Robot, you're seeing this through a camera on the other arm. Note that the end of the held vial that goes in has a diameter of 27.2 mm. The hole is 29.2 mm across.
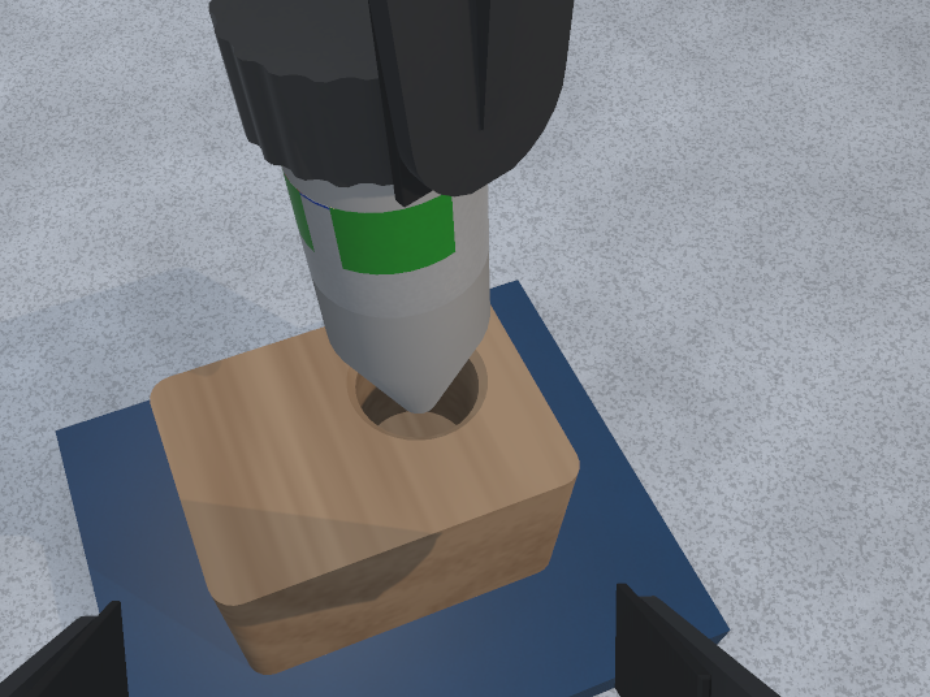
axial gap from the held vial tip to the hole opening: 33 mm

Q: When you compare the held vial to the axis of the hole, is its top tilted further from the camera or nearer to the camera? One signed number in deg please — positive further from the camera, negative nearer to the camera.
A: 1.0

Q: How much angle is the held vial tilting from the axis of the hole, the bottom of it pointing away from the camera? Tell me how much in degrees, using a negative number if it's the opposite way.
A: -1.0
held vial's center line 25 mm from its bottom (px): [406, 311]
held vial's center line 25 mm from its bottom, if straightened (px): [419, 313]

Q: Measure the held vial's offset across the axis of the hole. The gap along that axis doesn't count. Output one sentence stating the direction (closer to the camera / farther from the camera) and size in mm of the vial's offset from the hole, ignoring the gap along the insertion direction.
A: The vial is 27 mm closer to the camera.

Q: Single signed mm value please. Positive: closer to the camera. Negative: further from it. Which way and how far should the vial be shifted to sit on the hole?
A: -27
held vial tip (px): [419, 398]
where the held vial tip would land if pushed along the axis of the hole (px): [418, 481]

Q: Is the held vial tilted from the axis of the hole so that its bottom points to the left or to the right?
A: right

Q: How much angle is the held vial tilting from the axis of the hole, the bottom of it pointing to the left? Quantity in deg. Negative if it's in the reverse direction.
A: -4.7
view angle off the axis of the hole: 34.9°
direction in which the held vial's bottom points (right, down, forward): [0.11, 0.50, 0.86]
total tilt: 4.9°
